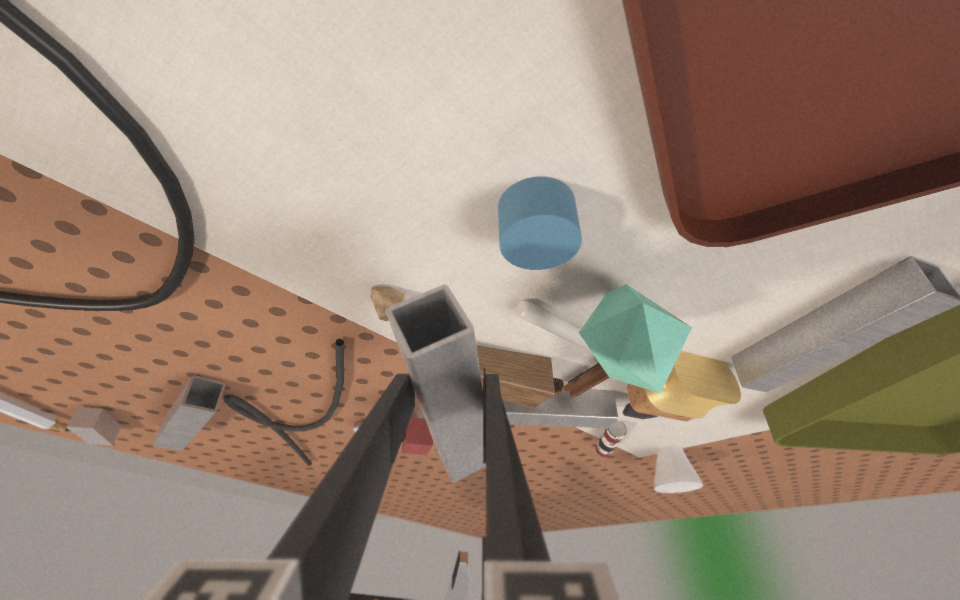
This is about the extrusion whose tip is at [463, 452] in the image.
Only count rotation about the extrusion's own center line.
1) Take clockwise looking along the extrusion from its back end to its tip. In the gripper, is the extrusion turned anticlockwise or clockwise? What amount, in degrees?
anticlockwise, 27 degrees
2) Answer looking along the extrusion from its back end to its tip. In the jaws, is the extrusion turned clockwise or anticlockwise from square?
anticlockwise
